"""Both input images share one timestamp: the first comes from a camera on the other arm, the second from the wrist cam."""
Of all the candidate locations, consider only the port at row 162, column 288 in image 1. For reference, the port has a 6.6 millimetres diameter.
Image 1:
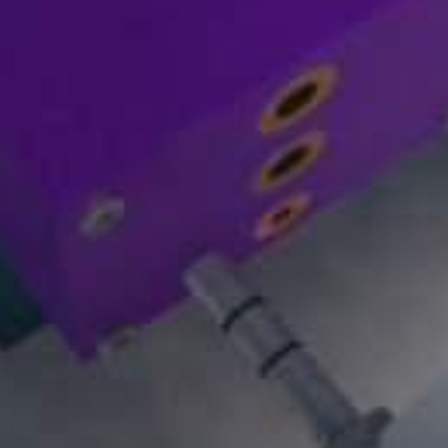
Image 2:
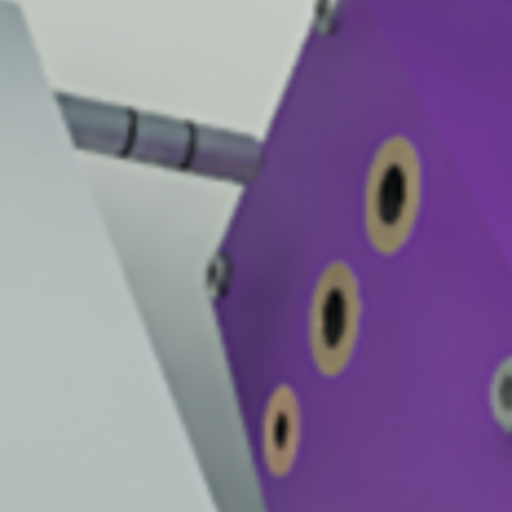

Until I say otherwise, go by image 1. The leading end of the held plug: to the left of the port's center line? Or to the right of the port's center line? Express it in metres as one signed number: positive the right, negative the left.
-0.0171
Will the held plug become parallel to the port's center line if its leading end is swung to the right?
yes
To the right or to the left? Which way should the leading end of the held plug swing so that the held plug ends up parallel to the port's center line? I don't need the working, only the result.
right
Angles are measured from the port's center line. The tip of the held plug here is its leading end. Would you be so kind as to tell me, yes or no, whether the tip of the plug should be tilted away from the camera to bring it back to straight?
No
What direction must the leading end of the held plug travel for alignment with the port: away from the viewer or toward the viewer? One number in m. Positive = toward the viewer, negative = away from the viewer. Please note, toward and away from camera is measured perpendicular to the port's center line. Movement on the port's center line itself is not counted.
-0.0105
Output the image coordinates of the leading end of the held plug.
(199,261)
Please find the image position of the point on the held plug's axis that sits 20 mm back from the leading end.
(297,379)
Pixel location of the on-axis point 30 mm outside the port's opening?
(426,334)
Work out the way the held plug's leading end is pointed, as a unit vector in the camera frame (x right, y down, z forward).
[-0.60, -0.71, 0.37]
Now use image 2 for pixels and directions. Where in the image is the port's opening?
(334,318)
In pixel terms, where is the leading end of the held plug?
(255,162)
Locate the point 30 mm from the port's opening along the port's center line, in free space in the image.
(73,268)
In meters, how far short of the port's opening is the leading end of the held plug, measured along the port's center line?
0.0066 m
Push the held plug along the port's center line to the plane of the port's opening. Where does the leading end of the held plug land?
(308,172)
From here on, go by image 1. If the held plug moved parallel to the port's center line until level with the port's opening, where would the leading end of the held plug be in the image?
(169,221)
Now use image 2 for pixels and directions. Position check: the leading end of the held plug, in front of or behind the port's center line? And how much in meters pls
0.0124 m behind
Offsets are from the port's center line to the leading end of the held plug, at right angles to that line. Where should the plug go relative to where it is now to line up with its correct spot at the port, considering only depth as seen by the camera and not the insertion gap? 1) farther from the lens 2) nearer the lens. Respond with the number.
2
